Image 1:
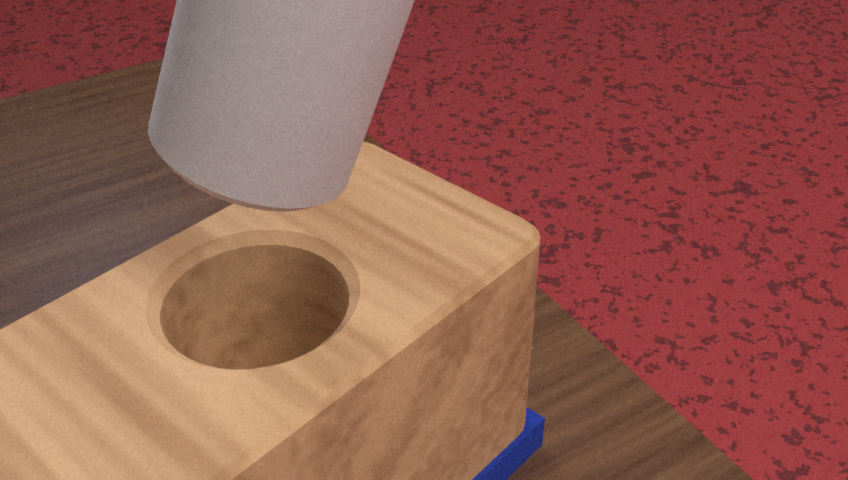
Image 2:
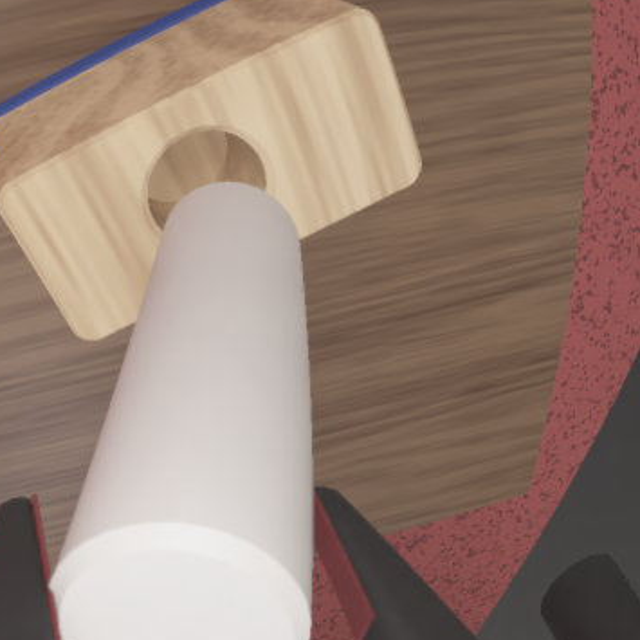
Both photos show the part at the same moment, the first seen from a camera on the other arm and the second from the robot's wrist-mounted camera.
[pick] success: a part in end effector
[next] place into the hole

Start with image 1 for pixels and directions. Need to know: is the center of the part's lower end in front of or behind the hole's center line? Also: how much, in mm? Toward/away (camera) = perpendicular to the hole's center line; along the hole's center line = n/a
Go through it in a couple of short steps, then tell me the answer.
Image 1: leading end at [248, 160], hole at [254, 293]
Image 2: leading end at [231, 245], hole at [210, 193]
Let g be the gap along the axis, d the offset away from image 1's camera, and s the offset to the right in image 1
s ≈ 2.4 mm
In image 1 it looks 20.8 mm out along the axis: 0.77 g + 0.64 d - 0.01 s = 20.8
In image 2 it looks -4.0 mm across the axis (right is positive): -0.74 d - 0.67 s = -4.0
Solving: g = 24.4 mm, d = 3.2 mm
=> Behind, 3.2 mm

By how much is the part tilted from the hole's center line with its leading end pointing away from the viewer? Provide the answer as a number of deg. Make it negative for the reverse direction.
-1

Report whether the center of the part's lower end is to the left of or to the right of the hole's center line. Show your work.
Leading end at [248, 160], hole at [254, 293]
Gap along the axis ≈ 24.5 mm
Pushed straight in, it lands at [266, 279]
Its miss has a component of 14.4 px to the right
Scale that way ≈ 5.89 px/mm
Offset = 14.4 / 5.89 = 2.4 mm
=> Right

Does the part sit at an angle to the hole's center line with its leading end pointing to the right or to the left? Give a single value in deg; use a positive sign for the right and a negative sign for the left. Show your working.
Leading end at [248, 160]
20 mm back along its center line: [282, 46]
If it were straight, that would be at [231, 43]
The difference has a component of 50.8 px to the right
At about 6.92 px/mm, that's 50.8 / 6.92 = 7.3 mm
Its back end leans asin(7.3 / 20) = 21° that way, so its leading end points to the left
=> -21

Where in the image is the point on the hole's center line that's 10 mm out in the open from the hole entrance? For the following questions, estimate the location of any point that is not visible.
[246, 247]

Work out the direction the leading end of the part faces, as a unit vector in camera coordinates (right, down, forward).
[-0.35, 0.80, 0.49]

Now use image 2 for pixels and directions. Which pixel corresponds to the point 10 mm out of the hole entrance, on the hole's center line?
[223, 208]

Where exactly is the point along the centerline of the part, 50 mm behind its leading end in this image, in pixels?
[219, 352]

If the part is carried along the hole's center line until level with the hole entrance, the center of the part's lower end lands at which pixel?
[199, 203]

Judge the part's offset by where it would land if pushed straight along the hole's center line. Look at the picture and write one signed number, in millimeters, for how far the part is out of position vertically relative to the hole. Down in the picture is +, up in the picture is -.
+3.1 mm

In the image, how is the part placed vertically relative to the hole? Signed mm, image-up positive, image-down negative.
-3.1 mm
